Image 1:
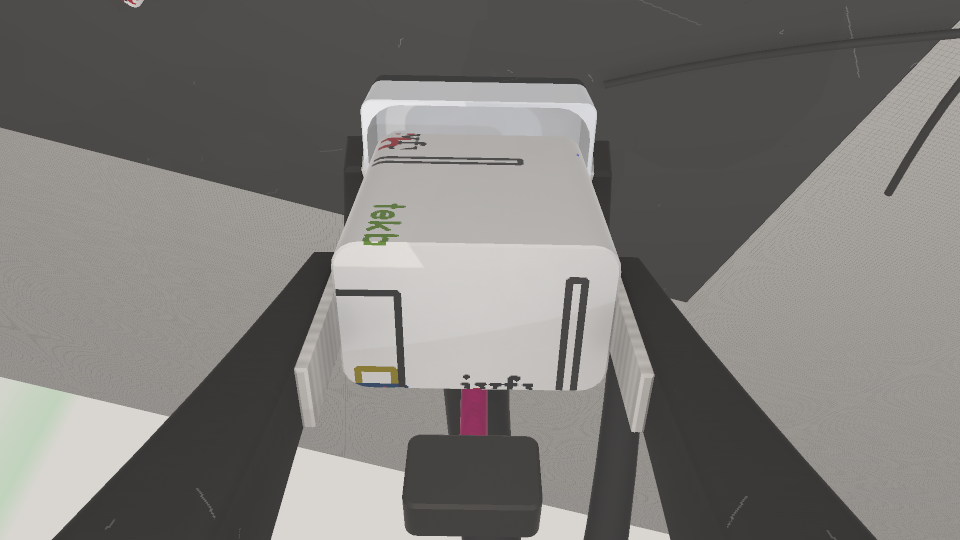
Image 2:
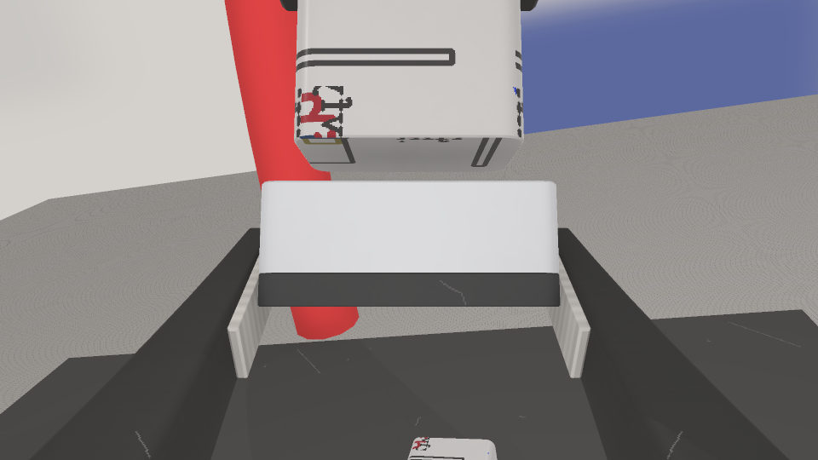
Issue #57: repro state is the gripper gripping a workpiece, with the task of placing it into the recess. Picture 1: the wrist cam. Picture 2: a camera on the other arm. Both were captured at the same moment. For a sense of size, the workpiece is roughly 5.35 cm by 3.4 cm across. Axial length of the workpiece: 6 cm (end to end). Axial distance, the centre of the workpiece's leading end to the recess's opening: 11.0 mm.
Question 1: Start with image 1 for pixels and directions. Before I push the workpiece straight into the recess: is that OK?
Yes. It's lined up and straight, so slide it straight in.

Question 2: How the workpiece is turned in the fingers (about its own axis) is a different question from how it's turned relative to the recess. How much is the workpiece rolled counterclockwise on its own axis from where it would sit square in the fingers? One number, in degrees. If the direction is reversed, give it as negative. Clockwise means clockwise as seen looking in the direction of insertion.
0
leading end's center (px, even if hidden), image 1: (477, 195)
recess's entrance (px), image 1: (477, 179)
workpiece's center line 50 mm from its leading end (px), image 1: (475, 294)
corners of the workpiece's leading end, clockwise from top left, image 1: (376, 134), (580, 137), (569, 250), (383, 247)
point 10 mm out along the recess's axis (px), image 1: (477, 193)
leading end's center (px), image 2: (408, 156)
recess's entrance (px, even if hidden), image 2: (408, 199)
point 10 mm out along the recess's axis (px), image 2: (408, 160)
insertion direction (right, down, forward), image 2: [0.00, 0.99, -0.13]
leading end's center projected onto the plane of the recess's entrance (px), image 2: (408, 199)
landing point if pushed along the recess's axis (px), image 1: (477, 179)
